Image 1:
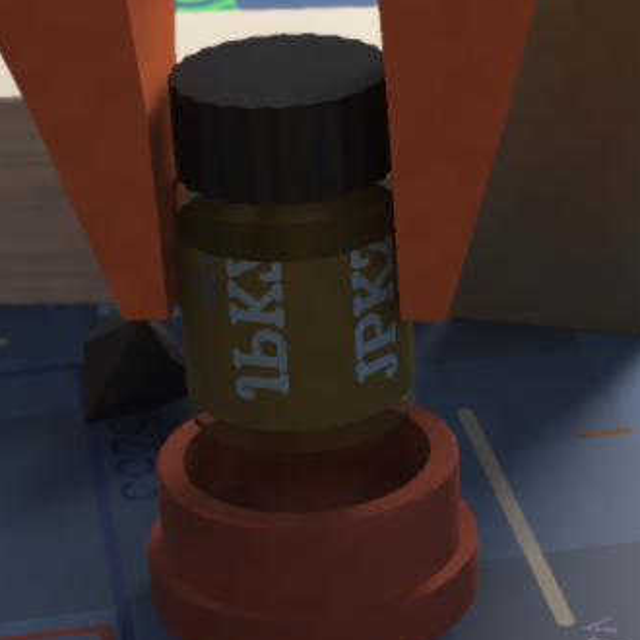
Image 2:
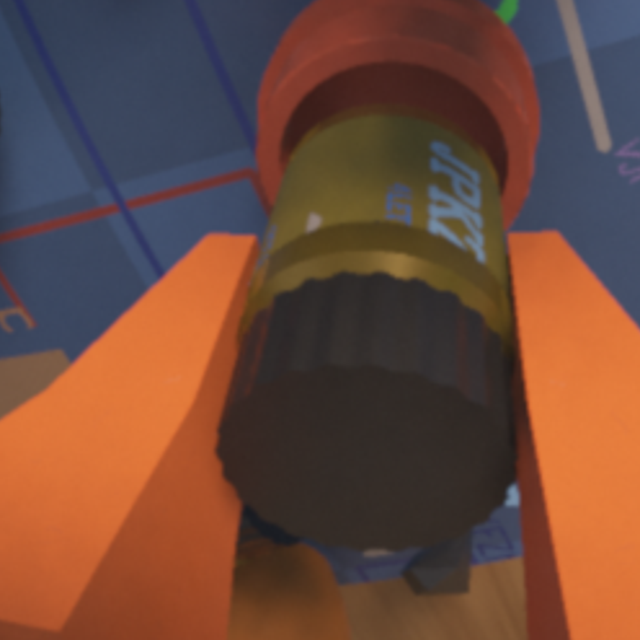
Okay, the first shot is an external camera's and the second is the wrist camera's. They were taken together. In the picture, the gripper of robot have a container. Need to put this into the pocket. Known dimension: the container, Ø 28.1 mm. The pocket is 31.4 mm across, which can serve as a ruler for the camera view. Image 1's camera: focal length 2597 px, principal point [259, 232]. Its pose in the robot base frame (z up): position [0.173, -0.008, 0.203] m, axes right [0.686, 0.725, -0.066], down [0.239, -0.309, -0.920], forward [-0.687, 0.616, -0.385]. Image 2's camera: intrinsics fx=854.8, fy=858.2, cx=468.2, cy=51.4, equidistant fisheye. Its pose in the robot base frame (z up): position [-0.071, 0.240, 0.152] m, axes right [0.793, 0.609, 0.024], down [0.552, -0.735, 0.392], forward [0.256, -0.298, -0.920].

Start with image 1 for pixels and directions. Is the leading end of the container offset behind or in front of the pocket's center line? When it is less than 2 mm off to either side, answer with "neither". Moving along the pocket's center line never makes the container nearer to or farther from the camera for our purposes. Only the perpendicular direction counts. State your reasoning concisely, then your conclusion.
Image 1: leading end at [303, 415], pocket at [306, 452]
Image 2: leading end at [391, 193], pocket at [393, 167]
Let g be the gap along the axis, d the offset away from image 1's camera, and s the offset to the right in image 1
s ≈ -0.1 mm
In image 1 it looks 4.7 mm out along the axis: 0.89 g + 0.46 d = 4.7
In image 2 it looks 3.3 mm out along the axis: 0.52 g - 0.82 d - 0.26 s = 3.3
Solving: g = 5.5 mm, d = -0.5 mm
Answer: neither

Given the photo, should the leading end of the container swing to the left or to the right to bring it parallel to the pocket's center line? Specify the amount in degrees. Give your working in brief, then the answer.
Leading end at [303, 415]
30 mm back along its center line: [288, 192]
If it were straight, that would be at [288, 192]
The difference has a component of 0.0 px to the left
At about 8.31 px/mm, that's 0.0 / 8.31 = 0.0 mm
Its back end leans asin(0.0 / 30) = 0° that way
Answer: 0°
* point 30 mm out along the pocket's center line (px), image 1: [291, 233]
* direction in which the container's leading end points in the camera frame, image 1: [0.07, 0.92, 0.39]
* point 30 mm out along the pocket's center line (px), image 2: [378, 311]
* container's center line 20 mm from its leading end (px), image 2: [381, 289]
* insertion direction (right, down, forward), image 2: [-0.02, -0.39, 0.92]
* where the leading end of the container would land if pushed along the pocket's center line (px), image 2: [393, 171]
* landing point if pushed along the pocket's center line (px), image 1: [305, 454]
